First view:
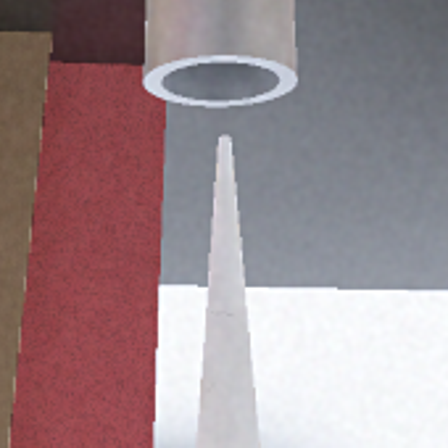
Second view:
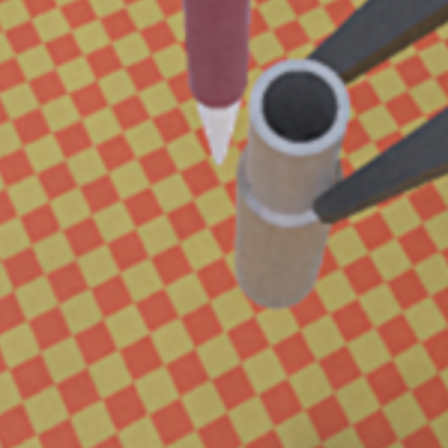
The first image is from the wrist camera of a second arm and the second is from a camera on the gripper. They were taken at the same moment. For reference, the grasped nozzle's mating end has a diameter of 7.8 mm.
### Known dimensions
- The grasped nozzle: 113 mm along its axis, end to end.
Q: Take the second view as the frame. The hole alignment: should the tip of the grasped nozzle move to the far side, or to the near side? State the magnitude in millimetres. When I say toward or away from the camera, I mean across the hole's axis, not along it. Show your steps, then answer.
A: The second view: tip at (219, 159), hole at (299, 106)
The first view: tip at (224, 137), hole at (220, 82)
Let g be the gap along the axis, d the offset away from the second view's camera, and s the offset to the right in the second view
s ≈ -13.4 mm
In the second view it looks -11.1 mm out along the axis: 0.34 g + 0.94 d + 0.08 s = -11.1
In the first view it looks 6.8 mm out along the axis: 0.95 g - 0.2 d - 0.25 s = 6.8
Solving: g = 1.3 mm, d = -11.1 mm
Answer: Far side, 11.1 mm
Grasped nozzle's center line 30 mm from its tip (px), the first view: (227, 409)
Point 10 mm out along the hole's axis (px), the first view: (221, 171)
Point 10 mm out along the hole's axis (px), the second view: (302, 86)
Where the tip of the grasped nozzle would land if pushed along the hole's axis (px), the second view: (219, 162)
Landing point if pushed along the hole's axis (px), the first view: (224, 126)
